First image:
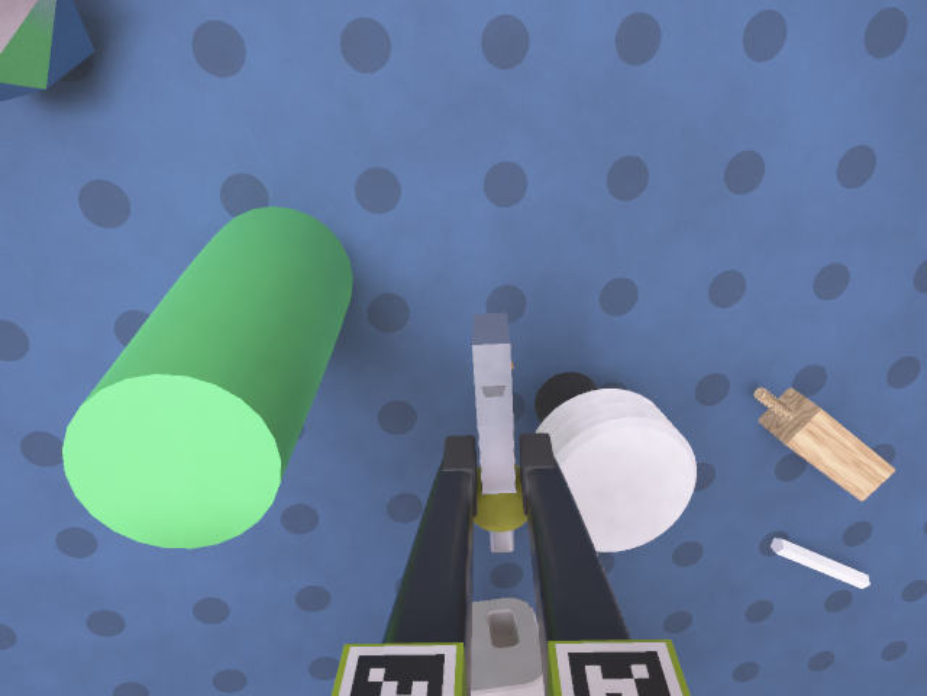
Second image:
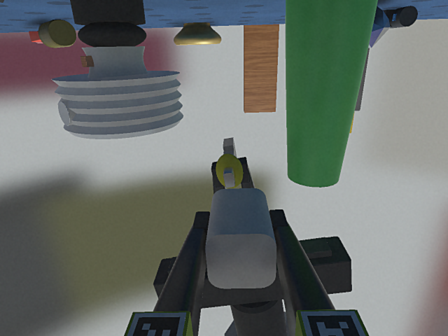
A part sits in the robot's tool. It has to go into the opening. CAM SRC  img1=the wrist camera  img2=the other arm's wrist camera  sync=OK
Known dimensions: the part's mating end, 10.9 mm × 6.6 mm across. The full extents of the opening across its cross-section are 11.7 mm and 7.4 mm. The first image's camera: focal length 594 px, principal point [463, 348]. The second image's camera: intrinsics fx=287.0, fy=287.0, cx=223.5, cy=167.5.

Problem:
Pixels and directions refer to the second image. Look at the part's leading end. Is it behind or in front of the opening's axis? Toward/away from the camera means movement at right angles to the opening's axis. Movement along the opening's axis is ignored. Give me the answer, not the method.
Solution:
In front
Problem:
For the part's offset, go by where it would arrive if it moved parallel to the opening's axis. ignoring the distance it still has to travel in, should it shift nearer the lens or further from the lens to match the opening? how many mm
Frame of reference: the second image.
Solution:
further from the lens, 1.9 mm
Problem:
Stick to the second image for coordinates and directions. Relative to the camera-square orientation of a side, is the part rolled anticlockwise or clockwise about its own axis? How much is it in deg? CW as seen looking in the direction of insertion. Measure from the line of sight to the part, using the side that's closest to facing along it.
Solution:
12.8° clockwise
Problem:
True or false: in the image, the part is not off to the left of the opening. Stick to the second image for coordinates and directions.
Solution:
False
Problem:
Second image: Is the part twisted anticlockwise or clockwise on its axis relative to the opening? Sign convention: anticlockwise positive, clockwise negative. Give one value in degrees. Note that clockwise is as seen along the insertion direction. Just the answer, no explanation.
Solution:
-7.8
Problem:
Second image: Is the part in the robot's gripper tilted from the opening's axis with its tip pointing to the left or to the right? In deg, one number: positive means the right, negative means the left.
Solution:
-0.4
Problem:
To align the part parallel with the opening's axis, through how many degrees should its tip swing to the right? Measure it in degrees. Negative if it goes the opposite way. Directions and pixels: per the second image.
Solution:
+0.4
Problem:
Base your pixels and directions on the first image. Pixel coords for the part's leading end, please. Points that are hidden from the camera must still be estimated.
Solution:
[501, 538]
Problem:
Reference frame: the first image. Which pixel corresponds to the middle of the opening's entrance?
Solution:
[502, 627]
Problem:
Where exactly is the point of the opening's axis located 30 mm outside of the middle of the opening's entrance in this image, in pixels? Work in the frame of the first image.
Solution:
[499, 541]
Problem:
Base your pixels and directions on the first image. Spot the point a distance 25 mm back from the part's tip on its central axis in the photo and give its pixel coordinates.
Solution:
[497, 456]
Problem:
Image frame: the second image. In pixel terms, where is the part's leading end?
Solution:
[229, 180]
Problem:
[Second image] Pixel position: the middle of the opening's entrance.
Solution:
[230, 205]
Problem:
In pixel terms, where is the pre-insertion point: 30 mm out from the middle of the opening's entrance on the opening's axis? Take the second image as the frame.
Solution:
[230, 182]
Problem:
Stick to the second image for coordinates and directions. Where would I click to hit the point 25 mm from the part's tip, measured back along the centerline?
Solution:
[229, 165]
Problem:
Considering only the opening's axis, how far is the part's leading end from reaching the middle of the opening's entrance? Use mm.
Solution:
29.1 mm
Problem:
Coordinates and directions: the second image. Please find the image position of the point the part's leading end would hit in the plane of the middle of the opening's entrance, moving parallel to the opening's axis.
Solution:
[228, 202]
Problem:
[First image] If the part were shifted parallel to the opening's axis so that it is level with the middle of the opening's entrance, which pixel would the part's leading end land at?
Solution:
[504, 621]
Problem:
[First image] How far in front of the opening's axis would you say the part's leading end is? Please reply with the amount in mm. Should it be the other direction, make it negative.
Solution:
-2.1
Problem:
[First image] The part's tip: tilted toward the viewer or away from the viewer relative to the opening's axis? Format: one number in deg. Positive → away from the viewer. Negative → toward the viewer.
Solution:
-0.9
